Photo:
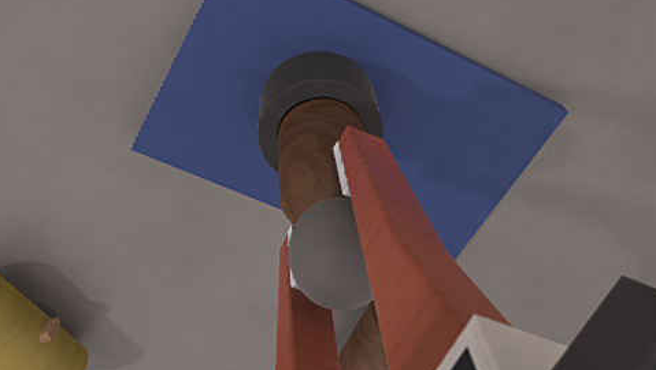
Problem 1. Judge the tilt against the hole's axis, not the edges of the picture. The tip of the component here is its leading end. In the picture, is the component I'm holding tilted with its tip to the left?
Yes
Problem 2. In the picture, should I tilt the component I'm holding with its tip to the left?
No
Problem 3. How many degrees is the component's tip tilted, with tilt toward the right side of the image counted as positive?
-2°
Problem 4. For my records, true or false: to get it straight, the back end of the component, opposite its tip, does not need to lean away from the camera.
False
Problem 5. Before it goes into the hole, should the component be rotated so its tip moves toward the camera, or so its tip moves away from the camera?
It should be rotated so its tip moves toward the camera.
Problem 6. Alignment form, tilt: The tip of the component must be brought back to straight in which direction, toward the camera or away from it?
The tip must be brought back 4° toward the camera.
